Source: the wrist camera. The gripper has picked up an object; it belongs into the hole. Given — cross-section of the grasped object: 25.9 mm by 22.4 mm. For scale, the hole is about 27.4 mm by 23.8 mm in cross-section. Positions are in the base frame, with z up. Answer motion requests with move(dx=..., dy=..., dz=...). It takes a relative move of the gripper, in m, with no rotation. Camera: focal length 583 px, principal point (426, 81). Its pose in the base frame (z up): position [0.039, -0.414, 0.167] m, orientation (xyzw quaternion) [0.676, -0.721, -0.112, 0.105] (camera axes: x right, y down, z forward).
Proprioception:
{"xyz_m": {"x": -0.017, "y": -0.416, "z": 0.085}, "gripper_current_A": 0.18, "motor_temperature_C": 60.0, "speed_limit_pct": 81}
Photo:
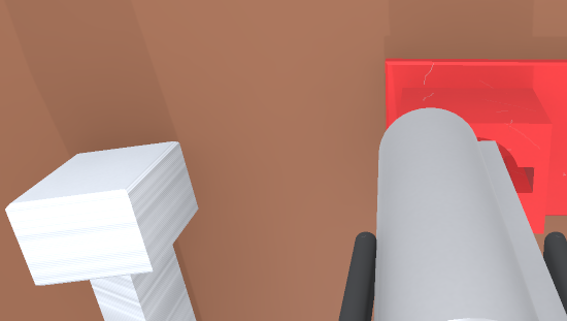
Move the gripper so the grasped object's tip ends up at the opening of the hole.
move(dx=-0.015, dy=-0.010, dz=-0.015)
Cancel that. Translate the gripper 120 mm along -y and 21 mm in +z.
move(dx=0.000, dy=-0.120, dz=0.021)
